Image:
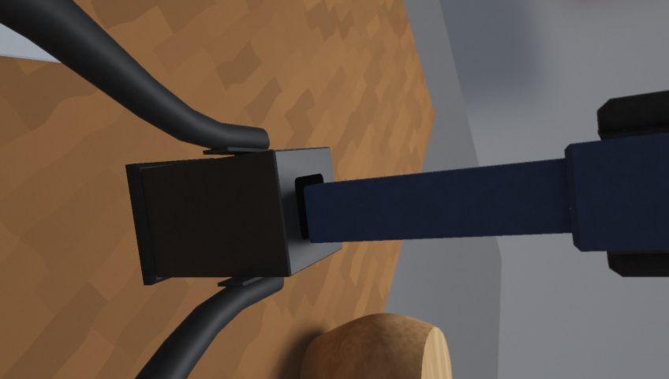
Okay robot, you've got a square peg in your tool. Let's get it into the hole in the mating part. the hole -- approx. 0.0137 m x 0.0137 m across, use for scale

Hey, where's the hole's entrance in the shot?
(312, 205)
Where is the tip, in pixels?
(320, 211)
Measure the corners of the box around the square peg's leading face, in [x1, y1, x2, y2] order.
[303, 182, 335, 244]
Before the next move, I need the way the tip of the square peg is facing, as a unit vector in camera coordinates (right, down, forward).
[-0.89, 0.08, 0.44]
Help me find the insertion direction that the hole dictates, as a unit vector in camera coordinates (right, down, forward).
[-0.89, 0.08, 0.44]
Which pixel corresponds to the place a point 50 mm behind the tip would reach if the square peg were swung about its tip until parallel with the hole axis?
(560, 194)
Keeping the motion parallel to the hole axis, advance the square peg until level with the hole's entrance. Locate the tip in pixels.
(317, 211)
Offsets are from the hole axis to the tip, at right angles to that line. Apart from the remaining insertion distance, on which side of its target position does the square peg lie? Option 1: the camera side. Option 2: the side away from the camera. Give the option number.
2
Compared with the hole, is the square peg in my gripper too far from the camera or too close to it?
It's too far from the camera.
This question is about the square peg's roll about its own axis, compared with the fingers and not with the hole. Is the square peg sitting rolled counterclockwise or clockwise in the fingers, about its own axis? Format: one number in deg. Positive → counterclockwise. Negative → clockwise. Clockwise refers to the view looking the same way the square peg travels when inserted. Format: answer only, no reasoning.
-12
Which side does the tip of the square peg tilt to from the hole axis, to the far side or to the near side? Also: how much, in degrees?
0°
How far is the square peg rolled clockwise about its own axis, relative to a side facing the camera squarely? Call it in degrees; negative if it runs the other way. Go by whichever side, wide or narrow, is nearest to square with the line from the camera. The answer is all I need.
-5
